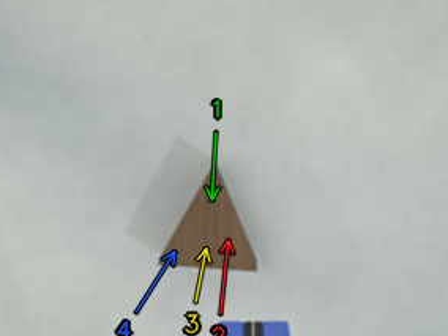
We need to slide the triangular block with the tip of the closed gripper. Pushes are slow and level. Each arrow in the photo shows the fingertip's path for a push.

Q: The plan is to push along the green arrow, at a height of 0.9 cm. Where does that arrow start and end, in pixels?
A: From (216, 131) to (211, 199)

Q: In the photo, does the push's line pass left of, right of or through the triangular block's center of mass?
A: Through it

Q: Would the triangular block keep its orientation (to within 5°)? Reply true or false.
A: true
